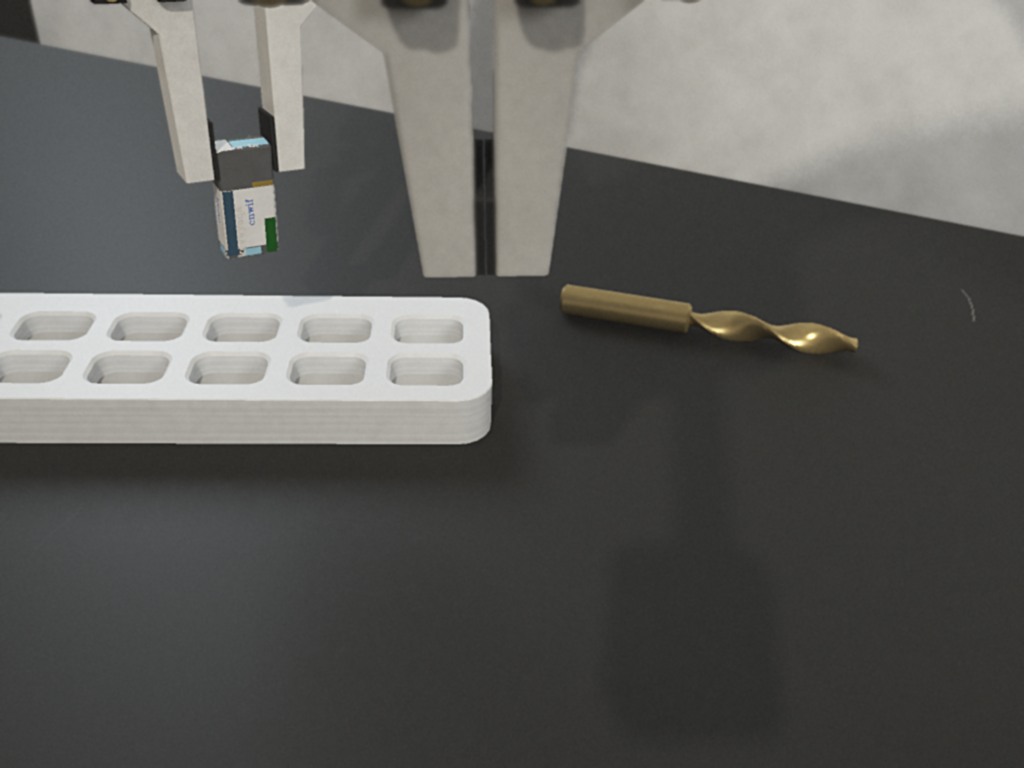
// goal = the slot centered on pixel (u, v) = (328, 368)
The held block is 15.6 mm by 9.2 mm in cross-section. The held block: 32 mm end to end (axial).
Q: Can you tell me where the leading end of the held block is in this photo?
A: (249, 249)
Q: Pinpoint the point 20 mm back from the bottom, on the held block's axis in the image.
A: (243, 185)
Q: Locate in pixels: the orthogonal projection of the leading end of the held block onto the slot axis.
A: (318, 257)
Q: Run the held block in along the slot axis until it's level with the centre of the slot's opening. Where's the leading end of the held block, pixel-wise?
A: (263, 359)
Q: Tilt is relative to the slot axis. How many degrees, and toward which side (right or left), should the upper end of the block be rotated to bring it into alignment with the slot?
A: 2° to the left
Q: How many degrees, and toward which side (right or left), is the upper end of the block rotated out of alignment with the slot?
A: 2° to the right
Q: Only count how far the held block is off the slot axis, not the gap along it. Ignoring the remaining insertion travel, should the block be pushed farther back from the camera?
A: No.
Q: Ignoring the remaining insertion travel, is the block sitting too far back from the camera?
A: Yes.
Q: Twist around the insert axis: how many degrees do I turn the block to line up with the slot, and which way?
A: 27°, clockwise
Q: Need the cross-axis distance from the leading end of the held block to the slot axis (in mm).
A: 21.5 mm
